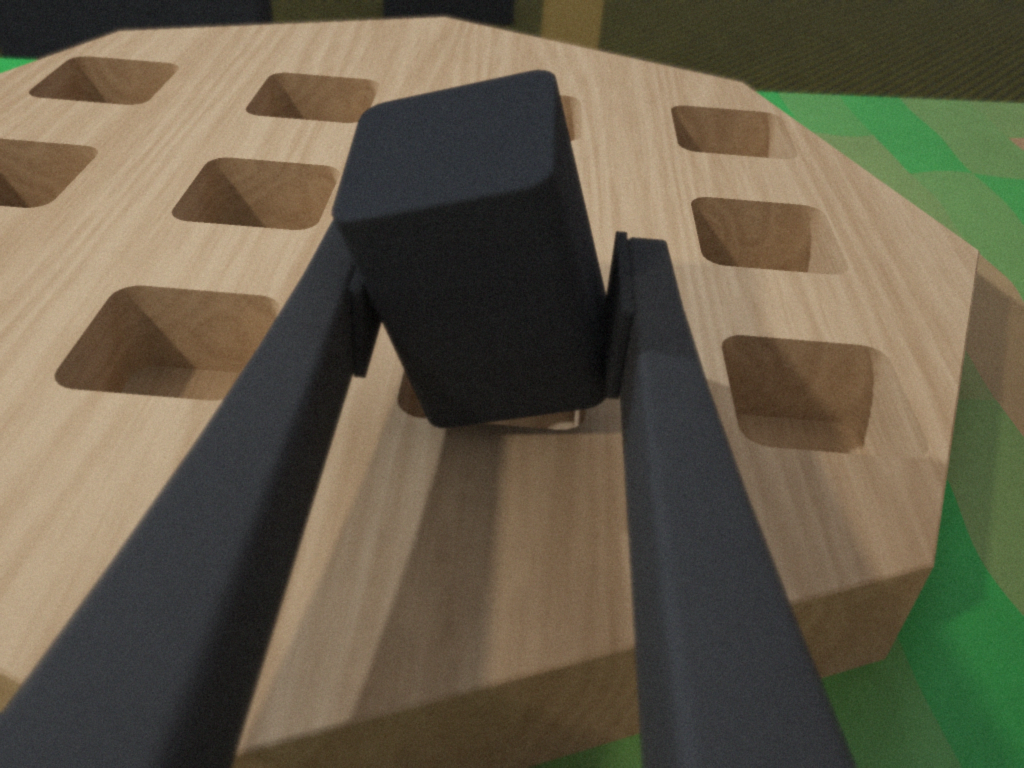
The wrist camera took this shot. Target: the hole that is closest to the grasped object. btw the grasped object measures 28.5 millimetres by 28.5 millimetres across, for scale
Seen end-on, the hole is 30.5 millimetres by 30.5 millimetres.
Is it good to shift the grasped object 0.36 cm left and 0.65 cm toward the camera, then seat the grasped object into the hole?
Not yet. That move goes the wrong way. Swing the grasped object's back end 17° right and 8° away from the camera, pivoting on its lower end. Move the grasped object 0.36 cm left and 0.65 cm away from the camera. Then slide it straight in.
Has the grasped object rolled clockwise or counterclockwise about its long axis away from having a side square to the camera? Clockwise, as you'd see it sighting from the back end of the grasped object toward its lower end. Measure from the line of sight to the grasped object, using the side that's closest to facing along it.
clockwise
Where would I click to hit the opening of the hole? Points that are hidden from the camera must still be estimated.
[496, 365]
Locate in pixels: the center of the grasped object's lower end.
[519, 352]
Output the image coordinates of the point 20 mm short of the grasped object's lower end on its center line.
[486, 255]
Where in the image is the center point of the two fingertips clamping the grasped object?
[499, 263]
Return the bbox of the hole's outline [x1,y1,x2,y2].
[393, 308, 586, 431]
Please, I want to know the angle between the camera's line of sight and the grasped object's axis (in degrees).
48
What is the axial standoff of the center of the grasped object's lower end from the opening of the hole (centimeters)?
0.77
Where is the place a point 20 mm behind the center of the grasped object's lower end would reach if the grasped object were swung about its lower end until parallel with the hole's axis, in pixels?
[529, 242]
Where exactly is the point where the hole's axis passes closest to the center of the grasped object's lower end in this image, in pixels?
[498, 327]
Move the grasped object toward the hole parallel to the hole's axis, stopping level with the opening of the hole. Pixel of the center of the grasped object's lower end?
[516, 390]
